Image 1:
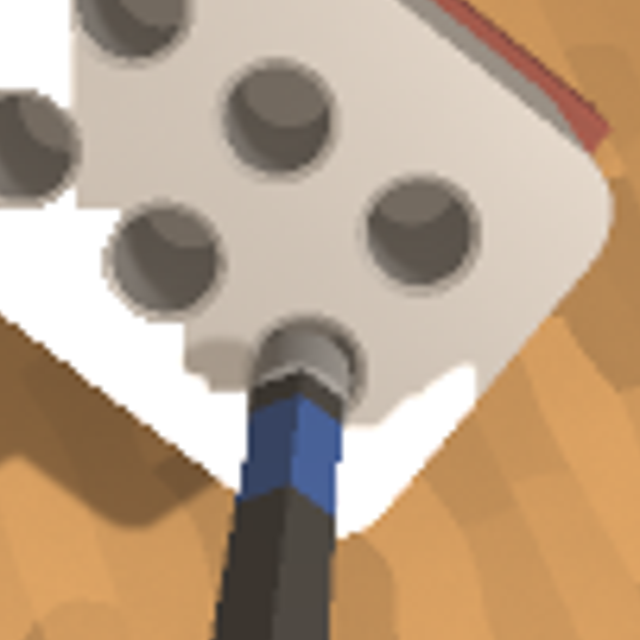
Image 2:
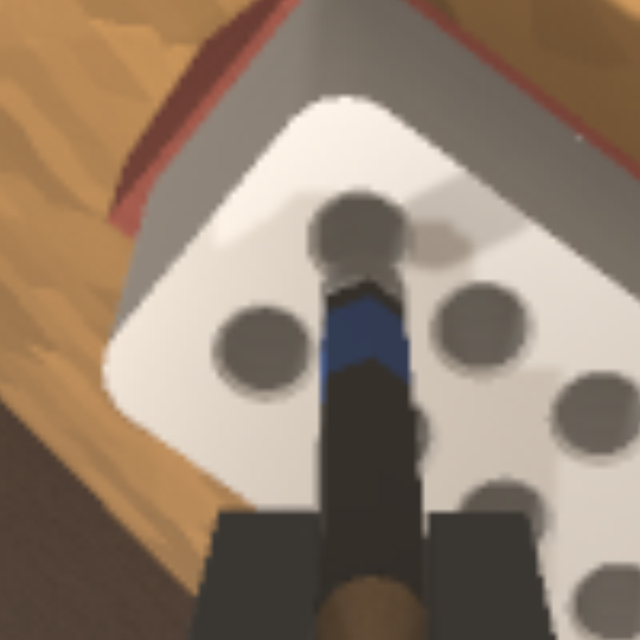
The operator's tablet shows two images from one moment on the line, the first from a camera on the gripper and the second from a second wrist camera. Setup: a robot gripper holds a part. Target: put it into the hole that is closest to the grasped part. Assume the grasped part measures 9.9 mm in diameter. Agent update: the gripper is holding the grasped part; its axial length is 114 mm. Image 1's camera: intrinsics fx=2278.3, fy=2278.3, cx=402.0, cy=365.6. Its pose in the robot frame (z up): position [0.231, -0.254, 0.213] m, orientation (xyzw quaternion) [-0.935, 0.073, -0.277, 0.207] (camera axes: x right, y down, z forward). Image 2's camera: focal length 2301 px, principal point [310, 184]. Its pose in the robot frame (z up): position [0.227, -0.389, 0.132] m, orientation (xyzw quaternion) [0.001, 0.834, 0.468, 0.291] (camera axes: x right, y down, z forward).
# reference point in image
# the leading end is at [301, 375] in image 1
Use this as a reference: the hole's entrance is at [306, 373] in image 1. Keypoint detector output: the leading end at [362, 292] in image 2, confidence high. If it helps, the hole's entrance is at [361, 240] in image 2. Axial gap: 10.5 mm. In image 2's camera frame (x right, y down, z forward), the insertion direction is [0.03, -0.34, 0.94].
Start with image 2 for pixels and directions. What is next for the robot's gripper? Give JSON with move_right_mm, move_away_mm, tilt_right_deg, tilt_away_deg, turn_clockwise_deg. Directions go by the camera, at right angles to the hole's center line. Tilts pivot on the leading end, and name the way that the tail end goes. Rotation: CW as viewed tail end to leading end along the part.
{"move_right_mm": -0.3, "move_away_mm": -2.3, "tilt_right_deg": -1, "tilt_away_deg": 7, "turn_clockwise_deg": 0}
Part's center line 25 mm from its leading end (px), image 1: [289, 471]
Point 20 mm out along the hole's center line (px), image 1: [300, 422]
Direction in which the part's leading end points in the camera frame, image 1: [0.00, -0.34, 0.94]
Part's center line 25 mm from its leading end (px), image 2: [364, 359]
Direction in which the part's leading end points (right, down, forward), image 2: [0.01, -0.23, 0.97]
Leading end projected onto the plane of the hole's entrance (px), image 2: [363, 258]
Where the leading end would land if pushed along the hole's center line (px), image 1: [304, 352]
